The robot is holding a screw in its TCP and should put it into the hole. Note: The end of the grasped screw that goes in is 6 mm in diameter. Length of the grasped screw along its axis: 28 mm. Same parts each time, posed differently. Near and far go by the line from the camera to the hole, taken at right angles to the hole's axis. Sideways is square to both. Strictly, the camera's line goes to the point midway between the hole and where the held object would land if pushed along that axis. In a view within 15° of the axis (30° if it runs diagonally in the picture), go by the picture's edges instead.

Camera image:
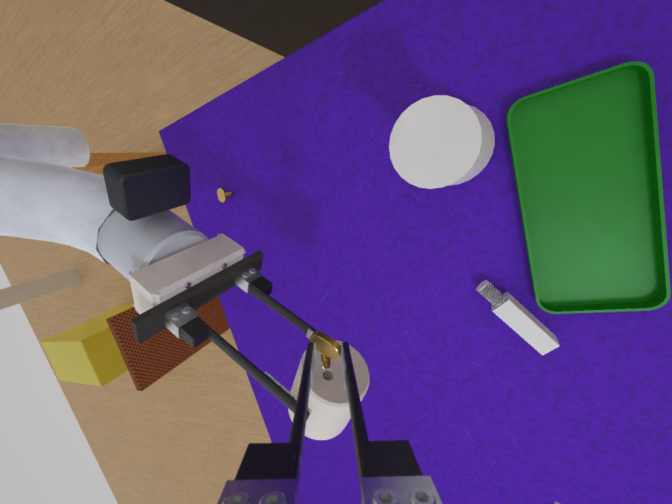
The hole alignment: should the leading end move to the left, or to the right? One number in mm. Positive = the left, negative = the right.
-3.6
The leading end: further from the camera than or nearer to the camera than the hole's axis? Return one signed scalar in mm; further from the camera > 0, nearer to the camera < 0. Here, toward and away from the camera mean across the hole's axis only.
1.2
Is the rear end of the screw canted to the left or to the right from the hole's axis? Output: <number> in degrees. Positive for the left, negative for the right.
13
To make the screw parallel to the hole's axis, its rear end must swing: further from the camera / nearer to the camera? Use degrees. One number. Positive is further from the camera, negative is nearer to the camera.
6
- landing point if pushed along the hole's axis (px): (323,370)

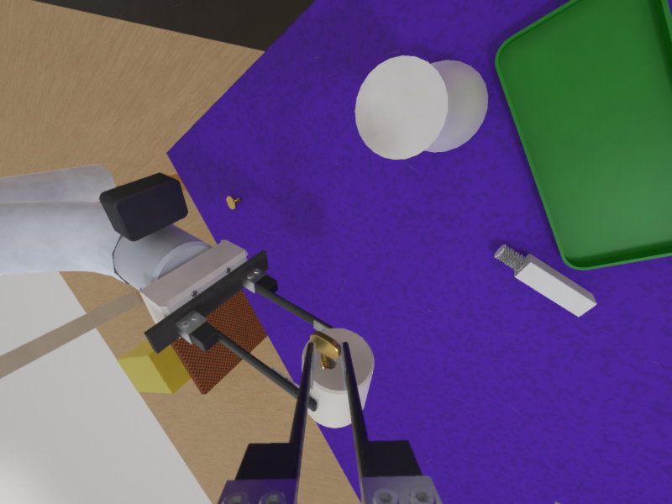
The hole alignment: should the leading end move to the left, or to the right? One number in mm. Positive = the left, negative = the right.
-2.6
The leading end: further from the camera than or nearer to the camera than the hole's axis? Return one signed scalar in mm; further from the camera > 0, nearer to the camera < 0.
-1.7
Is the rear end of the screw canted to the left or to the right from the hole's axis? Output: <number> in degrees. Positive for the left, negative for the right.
3
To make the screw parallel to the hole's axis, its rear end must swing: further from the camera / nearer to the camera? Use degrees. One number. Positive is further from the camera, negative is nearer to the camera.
-1
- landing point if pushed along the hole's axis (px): (325,365)

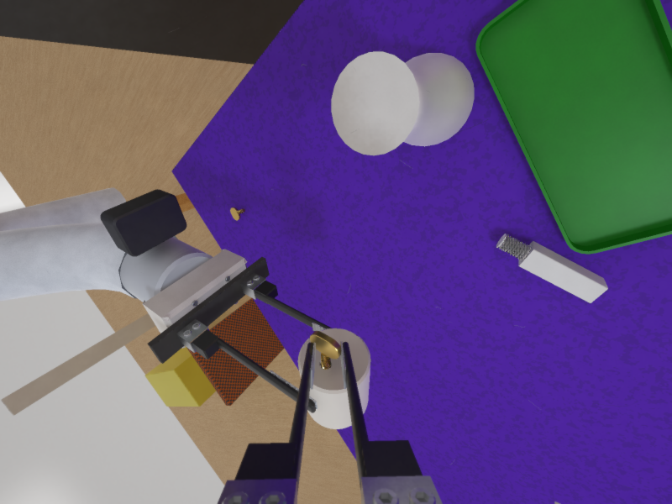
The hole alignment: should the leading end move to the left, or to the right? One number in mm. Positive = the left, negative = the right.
-0.1
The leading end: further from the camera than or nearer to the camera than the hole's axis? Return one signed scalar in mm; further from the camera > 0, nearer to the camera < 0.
-1.3
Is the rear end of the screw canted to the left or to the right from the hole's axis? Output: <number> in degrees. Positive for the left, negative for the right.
-2
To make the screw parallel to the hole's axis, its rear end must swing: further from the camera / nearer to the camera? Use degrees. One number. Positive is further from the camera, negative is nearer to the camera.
0
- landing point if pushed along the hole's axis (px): (325,365)

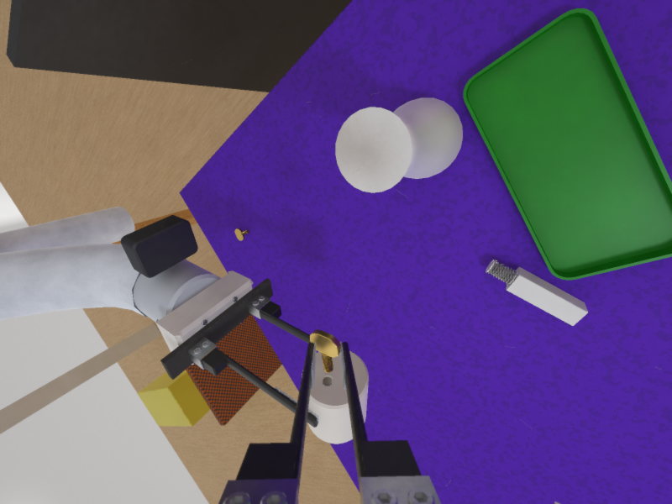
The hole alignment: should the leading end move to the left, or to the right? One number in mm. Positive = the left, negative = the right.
1.2
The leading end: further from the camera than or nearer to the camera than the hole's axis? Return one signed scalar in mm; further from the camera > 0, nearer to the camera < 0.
-8.0
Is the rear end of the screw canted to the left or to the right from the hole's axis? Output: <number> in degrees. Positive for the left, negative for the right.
3
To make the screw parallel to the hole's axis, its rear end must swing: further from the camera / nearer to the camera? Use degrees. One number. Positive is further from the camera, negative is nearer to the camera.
-8
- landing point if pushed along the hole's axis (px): (329,391)
